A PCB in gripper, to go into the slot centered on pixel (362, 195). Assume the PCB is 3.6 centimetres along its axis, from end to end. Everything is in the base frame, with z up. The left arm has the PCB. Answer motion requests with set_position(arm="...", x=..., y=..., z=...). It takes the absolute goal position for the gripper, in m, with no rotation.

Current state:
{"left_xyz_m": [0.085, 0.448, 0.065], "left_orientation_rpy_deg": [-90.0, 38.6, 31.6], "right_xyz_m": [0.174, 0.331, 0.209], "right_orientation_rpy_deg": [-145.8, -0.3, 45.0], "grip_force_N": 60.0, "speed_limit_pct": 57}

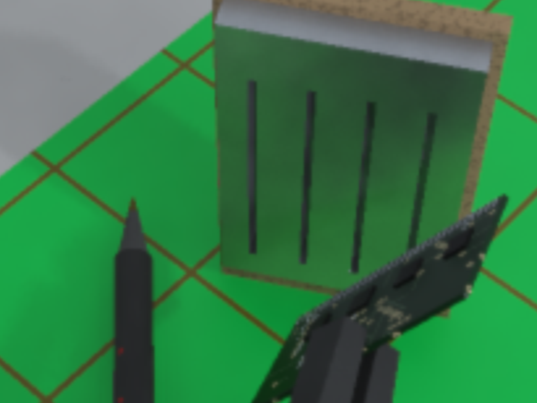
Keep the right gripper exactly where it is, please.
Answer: set_position(arm="right", x=0.174, y=0.331, z=0.209)
